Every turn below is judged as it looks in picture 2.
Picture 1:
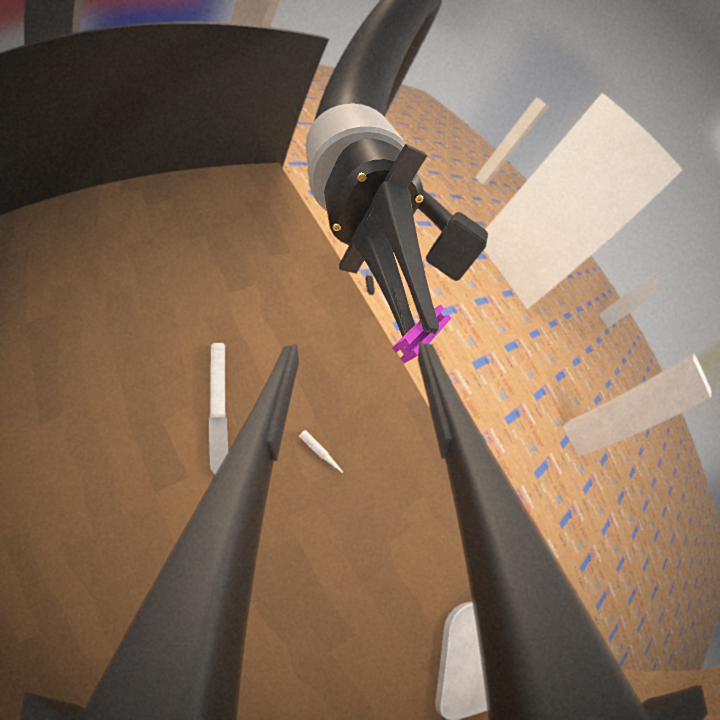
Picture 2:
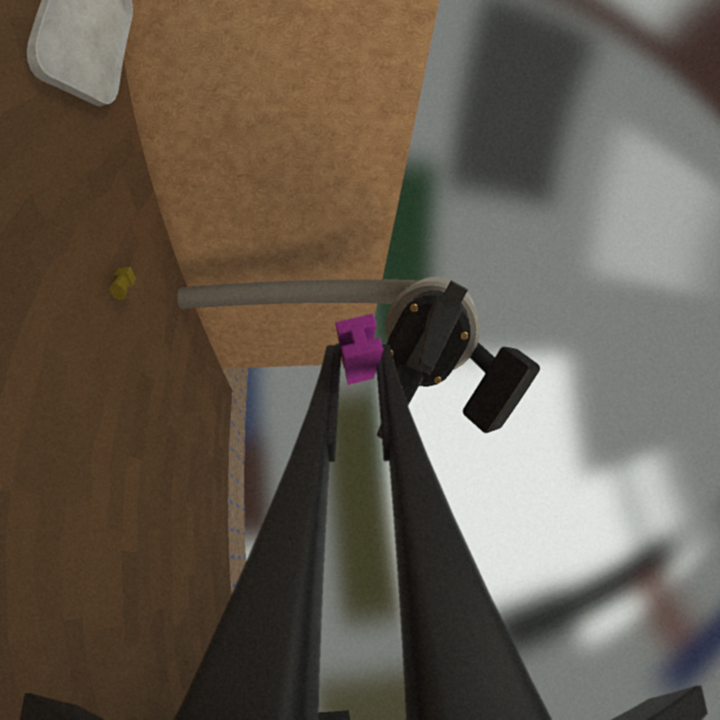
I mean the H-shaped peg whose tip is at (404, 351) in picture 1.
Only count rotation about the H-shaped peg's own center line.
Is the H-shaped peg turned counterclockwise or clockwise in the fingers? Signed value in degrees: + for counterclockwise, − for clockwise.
13
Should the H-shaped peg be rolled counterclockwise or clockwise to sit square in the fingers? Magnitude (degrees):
Clockwise, 13°
